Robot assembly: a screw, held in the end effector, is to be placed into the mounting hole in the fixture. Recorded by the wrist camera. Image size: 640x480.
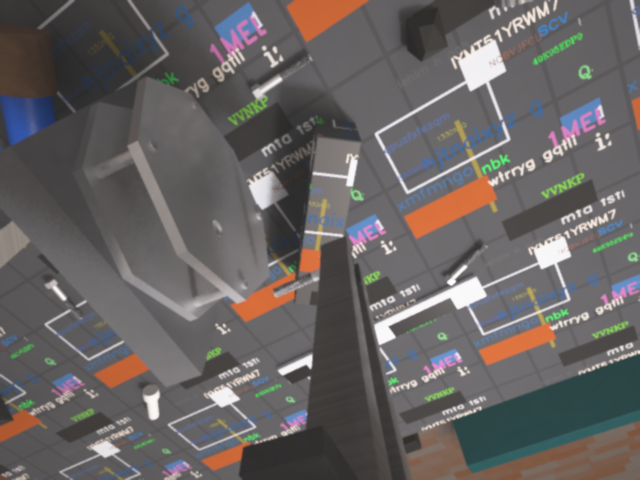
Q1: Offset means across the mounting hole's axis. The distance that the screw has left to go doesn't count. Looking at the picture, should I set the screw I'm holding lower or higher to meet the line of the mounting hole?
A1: higher
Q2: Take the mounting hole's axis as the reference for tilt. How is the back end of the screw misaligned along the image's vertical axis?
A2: Tilted up
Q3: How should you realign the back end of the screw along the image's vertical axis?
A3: Tilt it down
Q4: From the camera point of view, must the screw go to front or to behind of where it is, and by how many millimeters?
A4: To front, 21.3 mm
